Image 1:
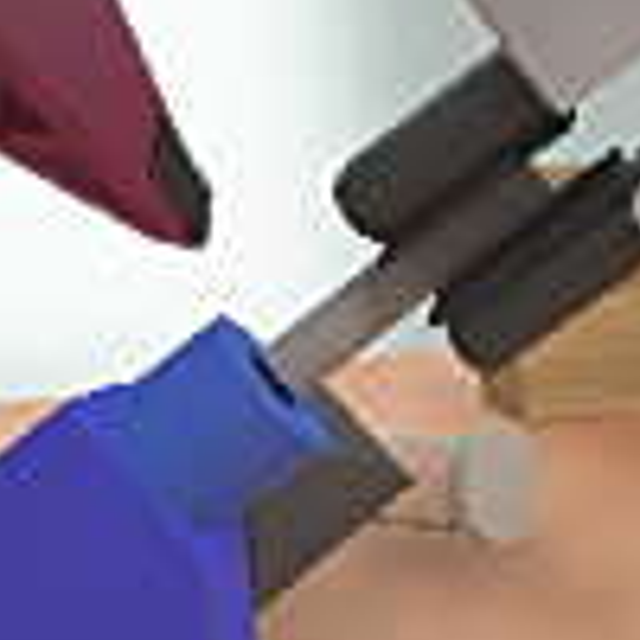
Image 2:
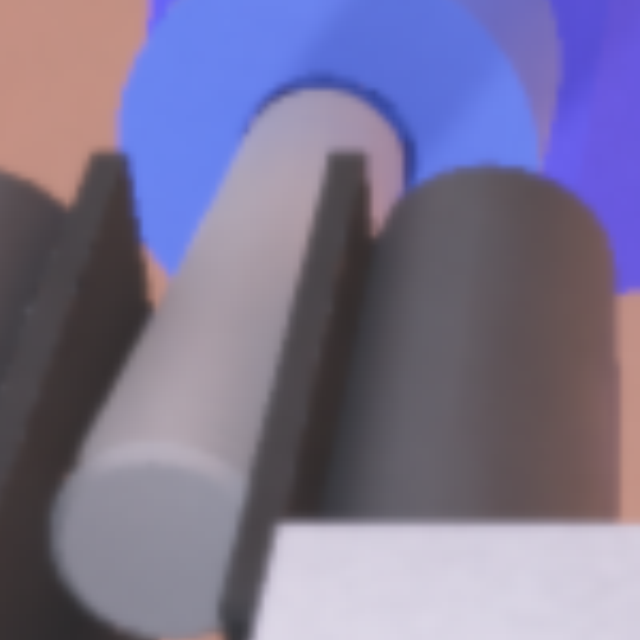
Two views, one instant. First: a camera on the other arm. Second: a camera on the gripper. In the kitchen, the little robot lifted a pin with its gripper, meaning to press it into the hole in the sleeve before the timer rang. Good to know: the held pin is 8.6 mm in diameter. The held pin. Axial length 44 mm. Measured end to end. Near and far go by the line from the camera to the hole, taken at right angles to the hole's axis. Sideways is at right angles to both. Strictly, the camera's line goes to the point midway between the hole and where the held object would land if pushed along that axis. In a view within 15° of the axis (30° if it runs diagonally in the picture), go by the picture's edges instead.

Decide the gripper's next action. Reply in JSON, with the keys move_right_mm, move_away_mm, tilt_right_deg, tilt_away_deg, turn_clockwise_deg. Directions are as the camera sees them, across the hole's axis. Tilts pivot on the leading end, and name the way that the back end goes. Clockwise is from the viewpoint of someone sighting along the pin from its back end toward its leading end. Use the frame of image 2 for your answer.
{"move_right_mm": 0.1, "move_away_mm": 0.2, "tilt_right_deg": 0, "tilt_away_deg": 0, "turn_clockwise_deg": 0}
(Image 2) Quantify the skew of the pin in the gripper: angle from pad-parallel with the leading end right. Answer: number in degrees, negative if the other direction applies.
0
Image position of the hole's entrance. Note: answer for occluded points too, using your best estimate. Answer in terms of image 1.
[273, 380]
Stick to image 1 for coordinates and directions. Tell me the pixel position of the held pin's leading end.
[279, 374]
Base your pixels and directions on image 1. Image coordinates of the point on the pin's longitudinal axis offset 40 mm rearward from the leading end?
[513, 191]
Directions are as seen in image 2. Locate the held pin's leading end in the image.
[325, 163]
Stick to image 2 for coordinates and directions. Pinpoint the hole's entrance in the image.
[328, 160]
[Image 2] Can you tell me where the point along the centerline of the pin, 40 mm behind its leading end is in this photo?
[183, 497]
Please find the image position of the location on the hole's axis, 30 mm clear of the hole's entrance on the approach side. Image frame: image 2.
[232, 388]
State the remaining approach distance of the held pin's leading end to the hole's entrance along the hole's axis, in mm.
1 mm
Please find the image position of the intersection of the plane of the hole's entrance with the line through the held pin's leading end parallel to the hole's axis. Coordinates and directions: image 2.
[328, 156]
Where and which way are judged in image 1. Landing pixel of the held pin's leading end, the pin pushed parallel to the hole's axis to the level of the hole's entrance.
[273, 380]
